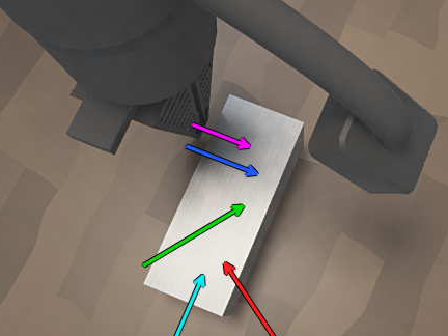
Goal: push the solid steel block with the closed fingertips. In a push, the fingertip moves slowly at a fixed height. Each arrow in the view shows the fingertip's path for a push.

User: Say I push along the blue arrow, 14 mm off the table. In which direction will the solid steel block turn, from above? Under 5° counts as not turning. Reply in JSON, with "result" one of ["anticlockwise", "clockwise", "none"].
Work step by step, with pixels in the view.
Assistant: The push goes from (186, 146) to (256, 173).
In the view, it goes mostly right.
The center of mass is at (230, 208).
The push's line passes above the center of mass.
Pushing right, above the center of mass, turns it clockwise.
Answer: {"result": "clockwise"}
